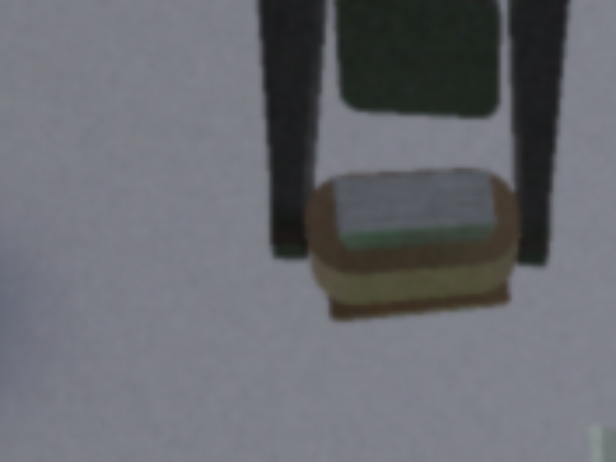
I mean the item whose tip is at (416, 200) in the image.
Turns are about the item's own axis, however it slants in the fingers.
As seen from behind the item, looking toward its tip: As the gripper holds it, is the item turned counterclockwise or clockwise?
clockwise
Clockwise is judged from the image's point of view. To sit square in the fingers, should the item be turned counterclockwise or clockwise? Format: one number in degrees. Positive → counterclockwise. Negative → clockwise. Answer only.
-6.8
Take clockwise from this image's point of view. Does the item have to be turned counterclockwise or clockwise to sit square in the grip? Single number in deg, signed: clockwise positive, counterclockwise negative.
6.8
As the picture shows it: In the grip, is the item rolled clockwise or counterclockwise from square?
counterclockwise
